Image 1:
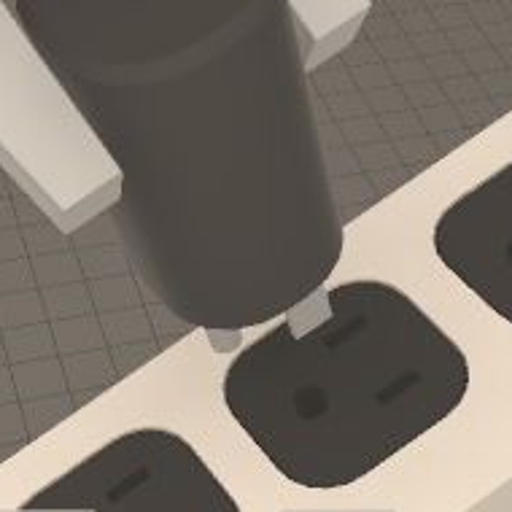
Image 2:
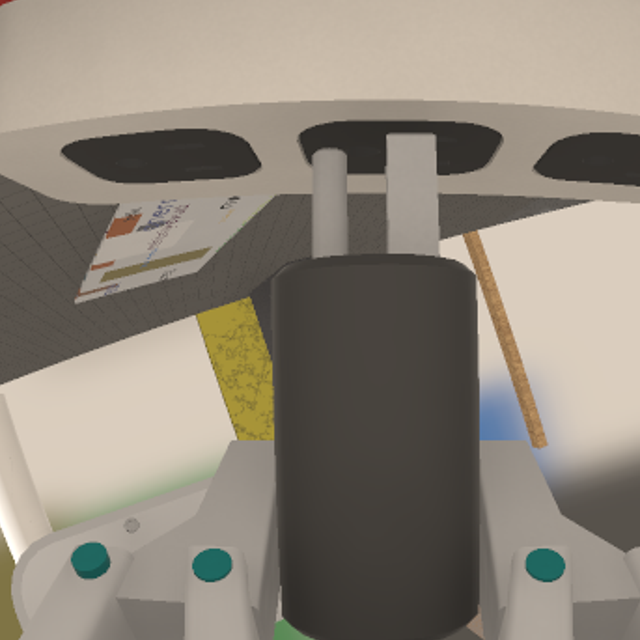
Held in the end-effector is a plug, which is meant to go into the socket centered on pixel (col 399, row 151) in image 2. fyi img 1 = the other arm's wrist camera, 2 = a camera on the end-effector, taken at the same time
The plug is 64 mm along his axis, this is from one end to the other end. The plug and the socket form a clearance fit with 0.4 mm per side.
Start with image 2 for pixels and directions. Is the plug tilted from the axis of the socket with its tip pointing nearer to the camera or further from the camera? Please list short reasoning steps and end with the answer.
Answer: If it were straight, the plug would be seen about 72° from end-on
It's seen about 70° from end-on
Its tail end leans 72 - 70 = 2° nearer to the camera, so its tip points further from the camera
Answer: Further

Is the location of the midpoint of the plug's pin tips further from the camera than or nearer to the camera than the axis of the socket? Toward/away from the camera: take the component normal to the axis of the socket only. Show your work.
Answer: Image 2: tip at (371, 151), socket at (399, 151)
Image 1: tip at (259, 320), socket at (343, 379)
Let g be the gap along the axis, d the offset away from image 2's camera, and s the offset to the right in image 2
s ≈ -4.1 mm
In image 2 it looks -0.1 mm out along the axis: 0.95 g + 0.31 d + 0.01 s = -0.1
In image 1 it looks 11.6 mm out along the axis: 0.55 g - 0.77 d + 0.34 s = 11.6
Solving: g = 4.4 mm, d = -13.7 mm
Answer: Nearer
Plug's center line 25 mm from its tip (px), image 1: (220, 207)
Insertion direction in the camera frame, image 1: [0.24, 0.49, 0.83]
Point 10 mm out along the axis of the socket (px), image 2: (399, 210)
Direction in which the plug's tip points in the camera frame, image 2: [-0.02, -1.00, -0.03]
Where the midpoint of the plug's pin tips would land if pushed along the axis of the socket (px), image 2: (371, 122)
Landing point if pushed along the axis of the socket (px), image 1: (265, 336)

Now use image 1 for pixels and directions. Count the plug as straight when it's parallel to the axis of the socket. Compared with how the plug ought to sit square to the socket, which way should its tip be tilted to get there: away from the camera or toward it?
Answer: Away from the camera

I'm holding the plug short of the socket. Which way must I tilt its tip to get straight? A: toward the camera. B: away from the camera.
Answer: B
